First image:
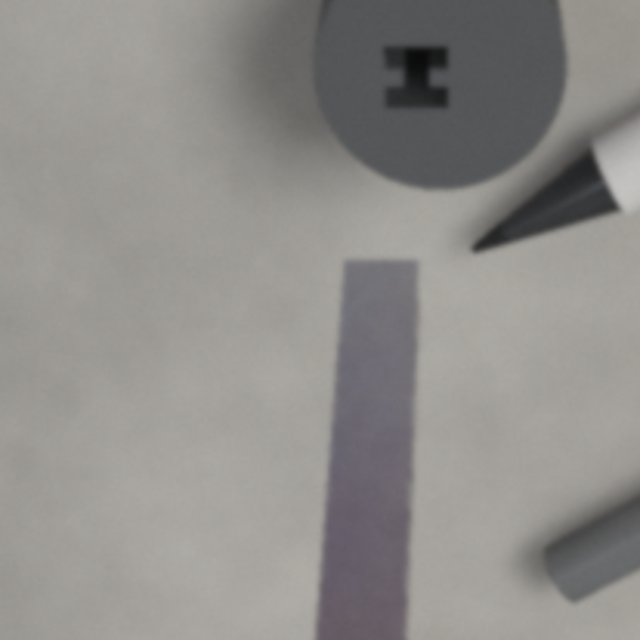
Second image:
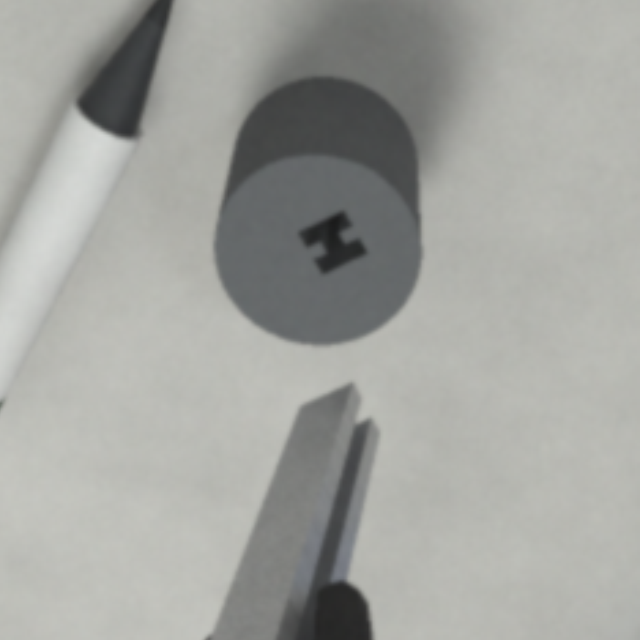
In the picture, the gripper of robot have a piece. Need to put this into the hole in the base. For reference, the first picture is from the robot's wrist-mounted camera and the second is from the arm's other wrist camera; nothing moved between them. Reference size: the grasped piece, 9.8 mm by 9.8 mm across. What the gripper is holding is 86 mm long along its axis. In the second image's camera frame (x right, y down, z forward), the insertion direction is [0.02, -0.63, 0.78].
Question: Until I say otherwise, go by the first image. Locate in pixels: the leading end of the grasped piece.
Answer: [382, 288]

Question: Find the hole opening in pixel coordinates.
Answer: [416, 78]

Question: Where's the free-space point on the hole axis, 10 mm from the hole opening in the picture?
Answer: [415, 103]

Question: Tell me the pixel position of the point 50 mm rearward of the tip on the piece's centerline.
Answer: [365, 588]

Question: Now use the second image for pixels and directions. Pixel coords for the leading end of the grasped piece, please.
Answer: [340, 419]

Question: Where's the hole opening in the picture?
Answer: [332, 243]

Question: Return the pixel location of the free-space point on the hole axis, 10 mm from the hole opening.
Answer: [331, 265]

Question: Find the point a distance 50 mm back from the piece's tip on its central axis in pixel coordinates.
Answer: [297, 560]

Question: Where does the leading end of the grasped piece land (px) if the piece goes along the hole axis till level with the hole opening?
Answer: [349, 234]

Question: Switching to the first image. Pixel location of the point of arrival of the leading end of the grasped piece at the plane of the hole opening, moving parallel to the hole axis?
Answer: [393, 78]

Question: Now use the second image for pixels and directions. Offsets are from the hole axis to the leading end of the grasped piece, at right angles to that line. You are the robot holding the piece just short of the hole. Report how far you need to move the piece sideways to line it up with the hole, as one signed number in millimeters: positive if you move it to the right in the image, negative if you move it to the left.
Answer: -3 mm

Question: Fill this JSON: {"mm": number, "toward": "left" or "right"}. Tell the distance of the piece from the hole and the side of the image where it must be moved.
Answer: {"mm": 3, "toward": "left"}

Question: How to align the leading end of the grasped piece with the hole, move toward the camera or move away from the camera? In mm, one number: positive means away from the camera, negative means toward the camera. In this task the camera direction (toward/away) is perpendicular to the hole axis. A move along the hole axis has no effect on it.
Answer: 2

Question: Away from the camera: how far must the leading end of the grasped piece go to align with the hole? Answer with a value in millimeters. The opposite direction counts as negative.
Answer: 2

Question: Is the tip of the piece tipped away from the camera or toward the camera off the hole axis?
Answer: Away

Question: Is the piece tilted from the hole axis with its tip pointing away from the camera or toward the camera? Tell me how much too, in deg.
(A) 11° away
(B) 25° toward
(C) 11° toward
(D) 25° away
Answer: A

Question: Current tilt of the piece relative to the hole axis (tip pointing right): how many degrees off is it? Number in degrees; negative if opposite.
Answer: 6

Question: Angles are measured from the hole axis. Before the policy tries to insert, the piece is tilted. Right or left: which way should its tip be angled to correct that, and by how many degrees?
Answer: Left, 6 degrees
